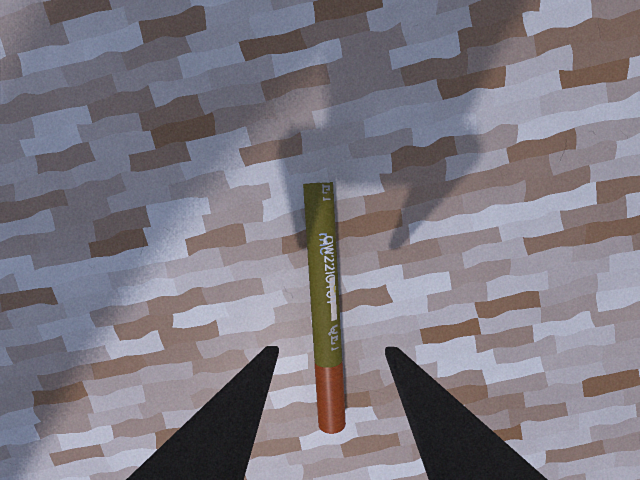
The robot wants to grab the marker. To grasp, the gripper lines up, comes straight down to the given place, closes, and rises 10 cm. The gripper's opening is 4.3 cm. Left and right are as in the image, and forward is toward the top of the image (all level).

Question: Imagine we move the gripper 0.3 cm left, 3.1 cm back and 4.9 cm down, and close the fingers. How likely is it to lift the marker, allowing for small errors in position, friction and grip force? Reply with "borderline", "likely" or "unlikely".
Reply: borderline

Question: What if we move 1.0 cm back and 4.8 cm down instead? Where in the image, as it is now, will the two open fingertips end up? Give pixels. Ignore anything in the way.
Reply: (291, 327) and (368, 327)

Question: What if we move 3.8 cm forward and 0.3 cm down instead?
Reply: (278, 256) and (386, 257)

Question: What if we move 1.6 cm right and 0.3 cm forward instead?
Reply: (317, 344) and (423, 345)
